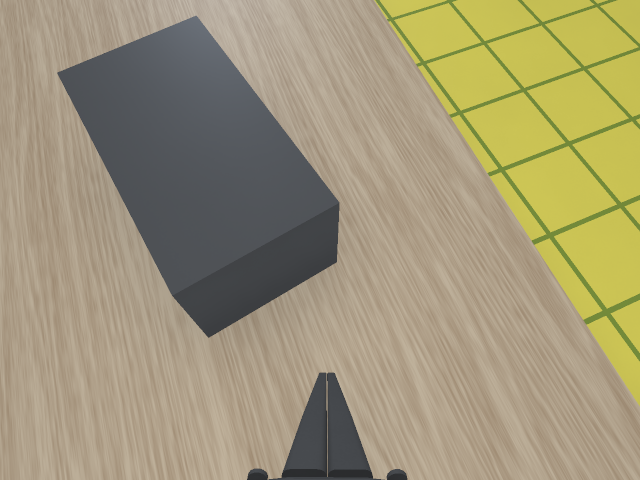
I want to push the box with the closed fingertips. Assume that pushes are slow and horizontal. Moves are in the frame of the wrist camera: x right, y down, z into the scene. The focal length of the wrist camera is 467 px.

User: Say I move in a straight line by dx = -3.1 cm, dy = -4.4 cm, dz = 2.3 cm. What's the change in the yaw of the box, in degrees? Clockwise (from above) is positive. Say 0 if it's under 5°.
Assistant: 0

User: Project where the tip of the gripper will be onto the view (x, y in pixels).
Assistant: (252, 255)

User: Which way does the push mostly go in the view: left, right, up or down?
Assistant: up

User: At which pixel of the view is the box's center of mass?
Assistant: (202, 171)
